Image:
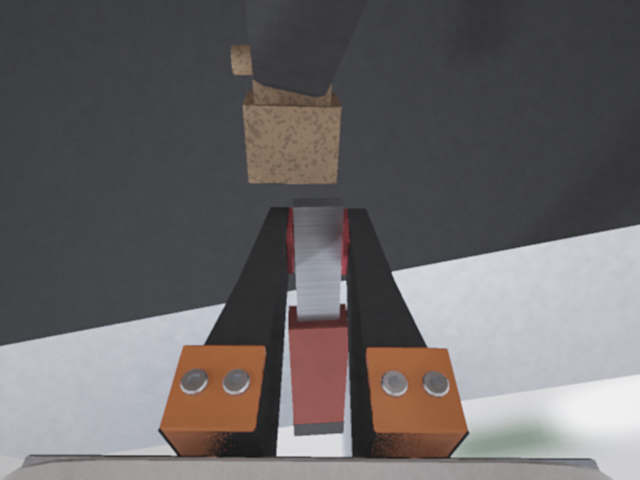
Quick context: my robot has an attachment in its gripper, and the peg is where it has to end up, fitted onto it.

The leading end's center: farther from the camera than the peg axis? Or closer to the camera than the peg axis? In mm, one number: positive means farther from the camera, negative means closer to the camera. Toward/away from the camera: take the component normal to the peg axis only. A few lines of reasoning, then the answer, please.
Leading end at (292, 173), peg at (318, 202)
Gap along the axis ≈ 11.7 mm
Pushed straight on, it lands at (294, 206)
Its miss has a component of 3.7 px closer to the camera
Scale that way ≈ 1.4 px/mm
Offset = 3.7 / 1.4 = 2.6 mm
Answer: -2.6
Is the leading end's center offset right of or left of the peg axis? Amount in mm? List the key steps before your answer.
Leading end at (292, 173), peg at (318, 202)
Gap along the axis ≈ 11.7 mm
Pushed straight on, it lands at (294, 206)
Its miss has a component of 23.9 px left
Scale that way ≈ 3.02 px/mm
Offset = 23.9 / 3.02 = 7.9 mm
Answer: Left, 7.9 mm
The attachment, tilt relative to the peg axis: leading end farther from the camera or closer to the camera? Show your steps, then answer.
If it were straight, the attachment would be seen about 67° from end-on
It's seen about 65° from end-on
Its tail end leans 67 - 65 = 2° closer to the camera, so its leading end points farther from the camera
Answer: Farther
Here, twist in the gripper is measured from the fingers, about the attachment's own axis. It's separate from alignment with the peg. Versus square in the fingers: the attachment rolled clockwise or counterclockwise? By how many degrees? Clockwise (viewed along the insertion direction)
Counterclockwise, 5°
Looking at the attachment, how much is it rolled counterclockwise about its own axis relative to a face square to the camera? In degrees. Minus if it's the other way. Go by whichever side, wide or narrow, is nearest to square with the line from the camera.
0
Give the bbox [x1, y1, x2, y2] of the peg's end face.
[293, 197, 343, 207]
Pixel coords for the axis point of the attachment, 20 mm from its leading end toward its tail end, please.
(292, 107)
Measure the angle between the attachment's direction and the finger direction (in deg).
10°
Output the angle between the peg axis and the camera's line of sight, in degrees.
63°
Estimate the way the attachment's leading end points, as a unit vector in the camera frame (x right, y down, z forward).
[-0.04, 0.83, 0.56]
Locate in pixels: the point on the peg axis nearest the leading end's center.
(318, 169)
